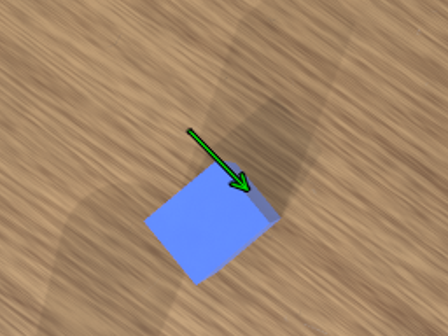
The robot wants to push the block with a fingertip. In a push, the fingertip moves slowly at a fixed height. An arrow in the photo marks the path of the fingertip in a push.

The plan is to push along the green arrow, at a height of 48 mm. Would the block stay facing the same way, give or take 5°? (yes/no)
no
